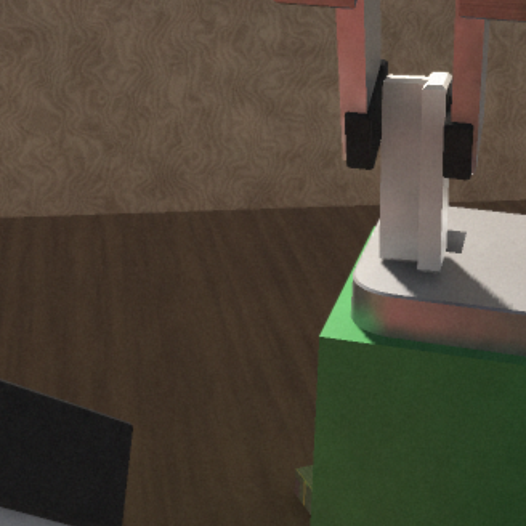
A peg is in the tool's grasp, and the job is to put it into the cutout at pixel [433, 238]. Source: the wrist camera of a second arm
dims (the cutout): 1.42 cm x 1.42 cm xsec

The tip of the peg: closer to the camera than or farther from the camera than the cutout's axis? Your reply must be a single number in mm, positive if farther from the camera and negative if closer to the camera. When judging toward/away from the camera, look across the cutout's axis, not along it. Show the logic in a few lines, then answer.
Bottom at [411, 260], cutout at [433, 238]
Gap along the axis ≈ 0.4 mm
Pushed straight in, it lands at [411, 261]
Its miss has a component of 24.8 px closer to the camera
Scale that way ≈ 1.63 px/mm
Offset = 24.8 / 1.63 = 15.2 mm
=> -15.2

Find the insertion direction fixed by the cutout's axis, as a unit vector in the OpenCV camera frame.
[-0.04, 0.97, 0.26]

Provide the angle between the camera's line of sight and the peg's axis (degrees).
68°

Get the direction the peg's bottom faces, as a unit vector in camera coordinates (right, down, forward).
[0.00, 0.97, 0.26]

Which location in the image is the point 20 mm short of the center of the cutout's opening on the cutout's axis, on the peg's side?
[439, 157]

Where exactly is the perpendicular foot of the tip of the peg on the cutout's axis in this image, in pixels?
[433, 237]

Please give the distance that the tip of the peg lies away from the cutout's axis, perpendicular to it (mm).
15.9 mm
